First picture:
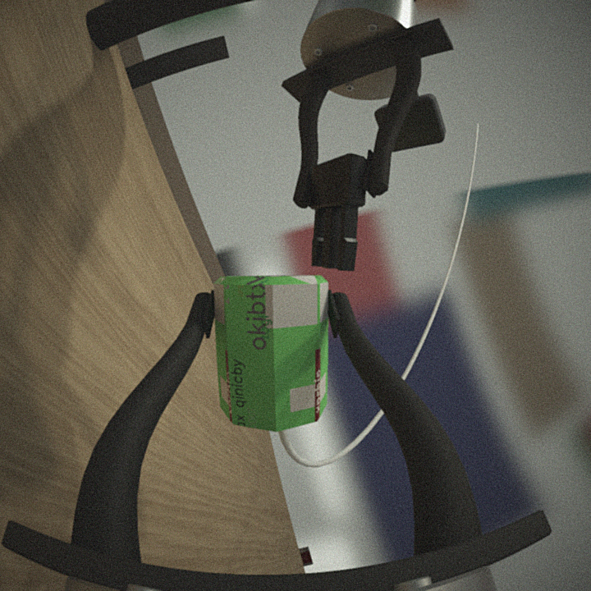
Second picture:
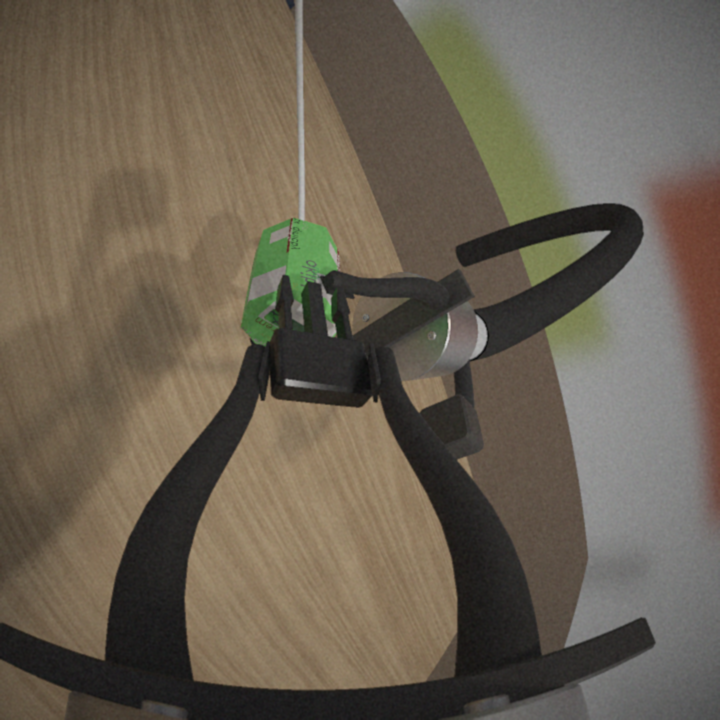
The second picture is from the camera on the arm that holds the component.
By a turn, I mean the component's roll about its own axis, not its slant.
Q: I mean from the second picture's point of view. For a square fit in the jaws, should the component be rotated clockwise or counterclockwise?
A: Counterclockwise
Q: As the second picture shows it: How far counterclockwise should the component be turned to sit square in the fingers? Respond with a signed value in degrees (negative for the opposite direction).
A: 21
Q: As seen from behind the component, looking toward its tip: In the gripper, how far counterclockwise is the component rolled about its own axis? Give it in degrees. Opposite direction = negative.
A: -21
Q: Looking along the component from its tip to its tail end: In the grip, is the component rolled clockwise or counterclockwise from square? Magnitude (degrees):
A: 21 deg counterclockwise
